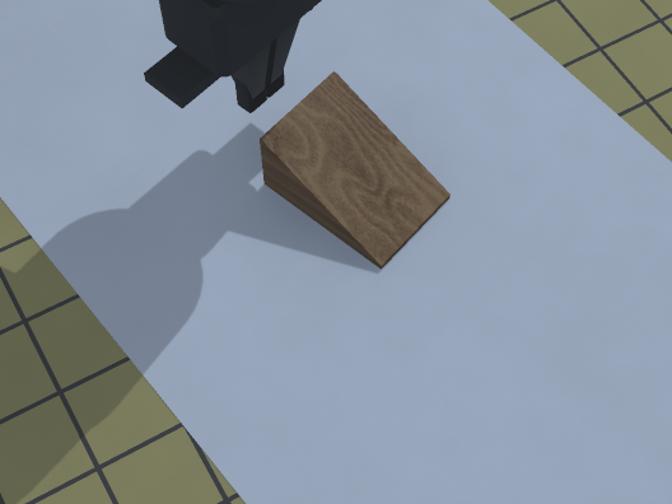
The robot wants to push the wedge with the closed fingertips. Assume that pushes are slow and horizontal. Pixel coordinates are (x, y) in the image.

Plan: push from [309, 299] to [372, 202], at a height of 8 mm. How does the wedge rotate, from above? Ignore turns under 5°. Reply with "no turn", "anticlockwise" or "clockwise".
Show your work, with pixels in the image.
In the image, it goes mostly up.
The center of mass is at [340, 164]. Projected to the push's height, it's at [340, 169].
The push's line passes right of the center of mass.
Pushing up, right of the center of mass, turns it counterclockwise.
Answer: anticlockwise
